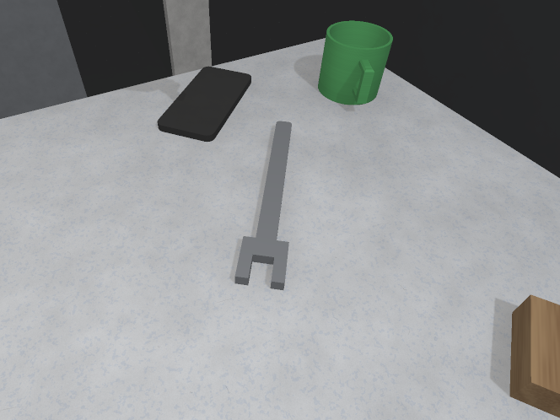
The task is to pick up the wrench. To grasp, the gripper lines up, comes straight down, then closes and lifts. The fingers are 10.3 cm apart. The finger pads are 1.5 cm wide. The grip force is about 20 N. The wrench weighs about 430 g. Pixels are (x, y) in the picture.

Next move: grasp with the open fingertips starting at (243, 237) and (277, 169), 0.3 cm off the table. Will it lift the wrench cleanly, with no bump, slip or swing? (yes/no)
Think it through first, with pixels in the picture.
Way in: a finger hits the wrench at (284, 163).
Answer: no
